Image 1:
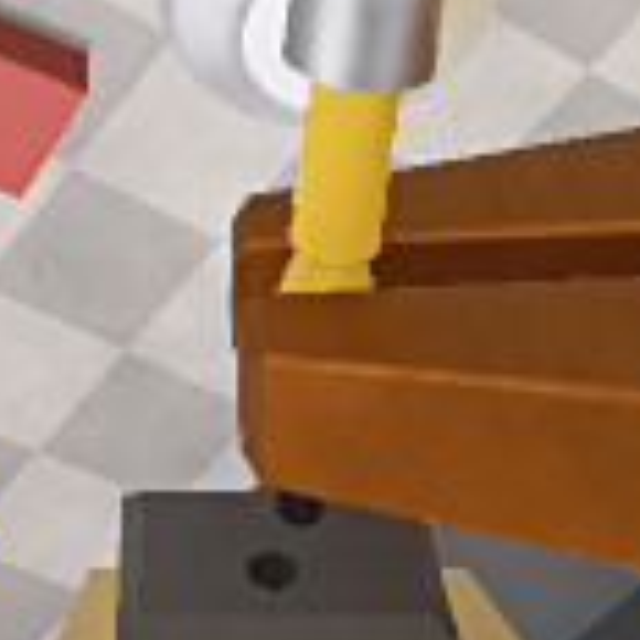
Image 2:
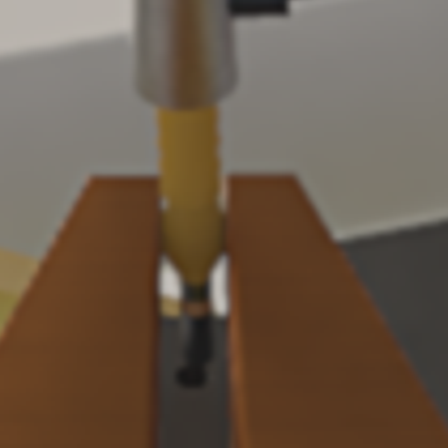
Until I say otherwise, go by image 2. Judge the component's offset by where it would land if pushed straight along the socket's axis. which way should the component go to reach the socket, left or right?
left
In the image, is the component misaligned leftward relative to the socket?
No
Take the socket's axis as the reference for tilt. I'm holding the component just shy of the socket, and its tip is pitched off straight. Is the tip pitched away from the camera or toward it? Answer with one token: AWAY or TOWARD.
AWAY
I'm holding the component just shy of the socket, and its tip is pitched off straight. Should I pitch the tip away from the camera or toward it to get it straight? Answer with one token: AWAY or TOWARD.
TOWARD
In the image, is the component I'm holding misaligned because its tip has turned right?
Yes
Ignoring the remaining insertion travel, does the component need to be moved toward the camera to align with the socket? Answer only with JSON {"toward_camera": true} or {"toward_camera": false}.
{"toward_camera": false}
